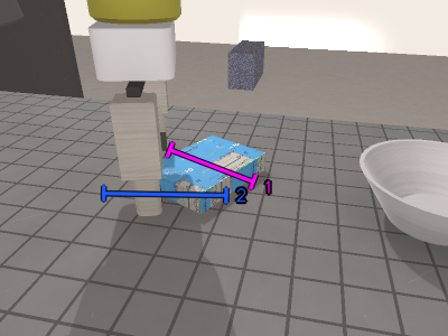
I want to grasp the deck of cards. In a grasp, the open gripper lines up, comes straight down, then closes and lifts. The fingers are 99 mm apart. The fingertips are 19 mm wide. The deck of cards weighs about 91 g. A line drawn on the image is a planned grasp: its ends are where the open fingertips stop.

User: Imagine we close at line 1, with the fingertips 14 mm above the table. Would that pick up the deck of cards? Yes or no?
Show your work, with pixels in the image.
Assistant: Open fingertips: [169, 149] and [253, 181]
Way in: clear.
The fingers overlap it by 5 mm from their tips.
Width at the pads: 65 mm
Once gripped, the pads press on it head-on.
Weight: about 91 g
Center of mass: [207, 169], 2 mm horizontally from the middle of where it's gripped
The pads can hold that.
Answer: Yes
